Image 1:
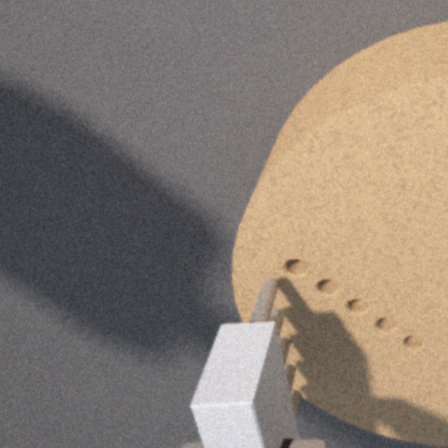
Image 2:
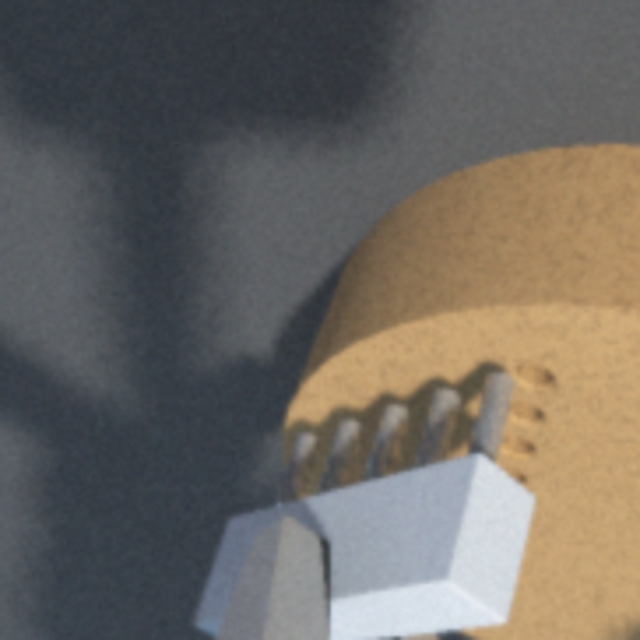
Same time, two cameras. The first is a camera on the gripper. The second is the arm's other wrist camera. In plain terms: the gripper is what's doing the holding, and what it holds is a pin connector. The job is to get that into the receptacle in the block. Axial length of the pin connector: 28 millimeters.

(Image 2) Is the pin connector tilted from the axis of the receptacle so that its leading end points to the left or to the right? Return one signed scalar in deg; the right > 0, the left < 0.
-2
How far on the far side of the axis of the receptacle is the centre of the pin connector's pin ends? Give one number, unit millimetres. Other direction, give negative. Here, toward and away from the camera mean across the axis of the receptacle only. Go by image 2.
-6.0
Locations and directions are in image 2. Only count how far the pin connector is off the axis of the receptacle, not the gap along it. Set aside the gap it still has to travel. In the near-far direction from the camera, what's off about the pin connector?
It's too near the camera.
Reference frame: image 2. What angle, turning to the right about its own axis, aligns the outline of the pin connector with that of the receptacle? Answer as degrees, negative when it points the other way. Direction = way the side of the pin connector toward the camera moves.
-44
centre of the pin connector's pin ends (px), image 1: [283, 342]
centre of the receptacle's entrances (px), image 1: [357, 307]
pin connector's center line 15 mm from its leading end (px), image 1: [264, 413]
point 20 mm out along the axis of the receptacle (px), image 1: [343, 401]
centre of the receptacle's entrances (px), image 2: [516, 447]
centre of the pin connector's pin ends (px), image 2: [397, 412]
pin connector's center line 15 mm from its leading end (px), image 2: [364, 522]
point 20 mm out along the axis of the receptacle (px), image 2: [475, 591]
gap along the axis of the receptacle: 3.7 mm
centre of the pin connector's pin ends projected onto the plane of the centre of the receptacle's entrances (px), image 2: [406, 386]
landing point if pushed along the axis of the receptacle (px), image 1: [287, 326]
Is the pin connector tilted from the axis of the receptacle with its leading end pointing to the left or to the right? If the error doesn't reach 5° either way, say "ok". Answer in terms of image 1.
ok
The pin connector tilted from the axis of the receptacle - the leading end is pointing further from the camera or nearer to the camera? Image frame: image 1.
further
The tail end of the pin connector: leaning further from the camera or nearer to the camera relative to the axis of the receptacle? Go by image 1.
nearer
